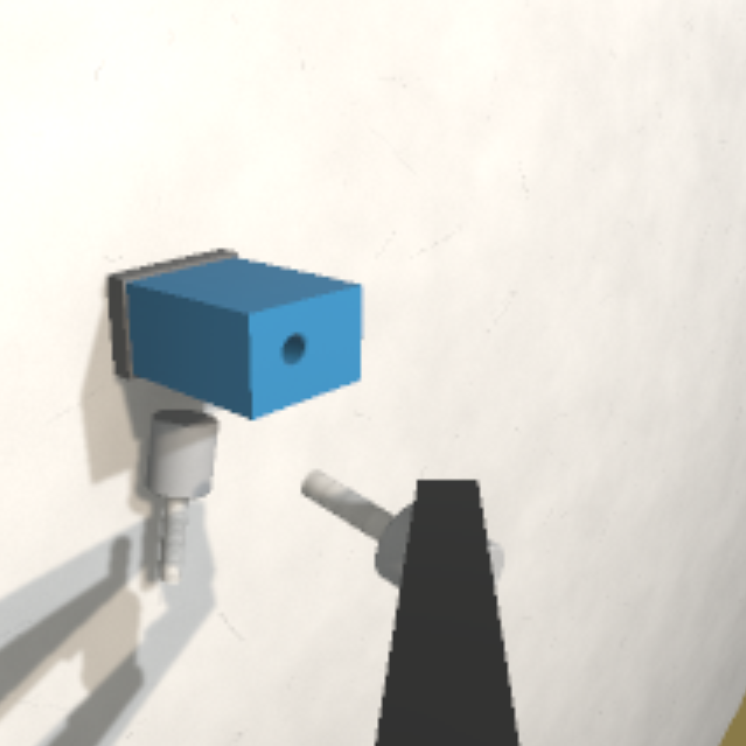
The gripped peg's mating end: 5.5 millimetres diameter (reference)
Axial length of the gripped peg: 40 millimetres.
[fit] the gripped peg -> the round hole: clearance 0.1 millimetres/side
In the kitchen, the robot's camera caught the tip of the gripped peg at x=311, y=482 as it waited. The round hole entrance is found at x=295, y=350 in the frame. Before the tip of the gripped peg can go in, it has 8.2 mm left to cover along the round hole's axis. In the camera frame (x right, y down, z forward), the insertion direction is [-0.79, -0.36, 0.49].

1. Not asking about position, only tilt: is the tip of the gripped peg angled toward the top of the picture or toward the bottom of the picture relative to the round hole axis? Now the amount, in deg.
Up, 7 degrees
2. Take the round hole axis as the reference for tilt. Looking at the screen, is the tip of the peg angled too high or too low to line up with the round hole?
Too high
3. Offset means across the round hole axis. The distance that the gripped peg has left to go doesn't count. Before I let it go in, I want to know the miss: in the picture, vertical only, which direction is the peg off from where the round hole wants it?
Down
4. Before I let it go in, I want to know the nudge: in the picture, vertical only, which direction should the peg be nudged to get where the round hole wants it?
Up
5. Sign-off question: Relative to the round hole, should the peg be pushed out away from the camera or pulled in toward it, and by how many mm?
In toward the camera, 8 mm
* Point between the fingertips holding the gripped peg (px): x=447, y=551
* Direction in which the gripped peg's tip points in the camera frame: [-0.78, -0.49, 0.40]
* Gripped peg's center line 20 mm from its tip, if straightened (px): x=392, y=517
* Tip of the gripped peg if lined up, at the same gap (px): x=326, y=360
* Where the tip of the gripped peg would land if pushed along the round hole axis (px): x=282, y=470
